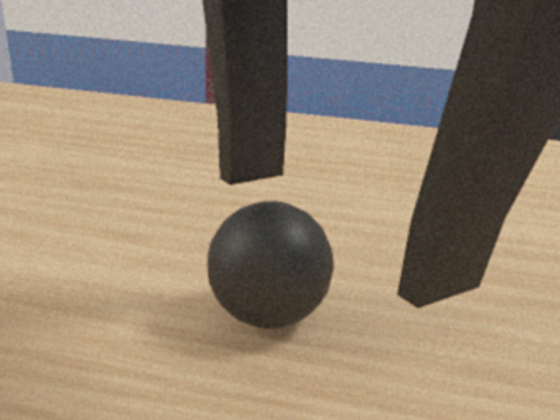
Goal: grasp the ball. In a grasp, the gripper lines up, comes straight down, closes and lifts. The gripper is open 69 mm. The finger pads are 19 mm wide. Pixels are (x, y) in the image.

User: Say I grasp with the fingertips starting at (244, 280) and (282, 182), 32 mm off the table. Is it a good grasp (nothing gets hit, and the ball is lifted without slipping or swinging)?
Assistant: No
